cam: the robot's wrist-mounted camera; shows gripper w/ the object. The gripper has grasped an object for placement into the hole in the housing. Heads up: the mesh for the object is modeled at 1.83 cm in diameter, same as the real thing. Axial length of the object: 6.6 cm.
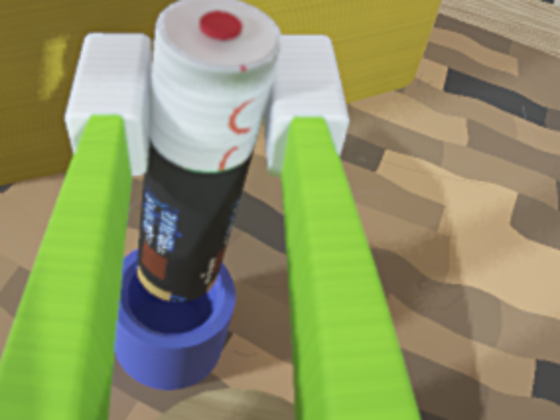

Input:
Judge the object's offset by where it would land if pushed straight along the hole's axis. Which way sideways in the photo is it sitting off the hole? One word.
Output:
right

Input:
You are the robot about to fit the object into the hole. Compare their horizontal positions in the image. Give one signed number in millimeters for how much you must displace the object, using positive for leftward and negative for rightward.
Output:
+0.8 mm

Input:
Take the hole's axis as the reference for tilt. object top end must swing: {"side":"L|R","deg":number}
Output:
{"side":"L","deg":3}

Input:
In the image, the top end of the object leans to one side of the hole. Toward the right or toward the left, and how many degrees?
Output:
Toward the right, 3°

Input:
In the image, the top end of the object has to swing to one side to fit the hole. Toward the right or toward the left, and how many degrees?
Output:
Toward the left, 3°

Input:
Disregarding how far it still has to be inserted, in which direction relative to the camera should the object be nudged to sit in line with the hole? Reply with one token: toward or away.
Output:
toward
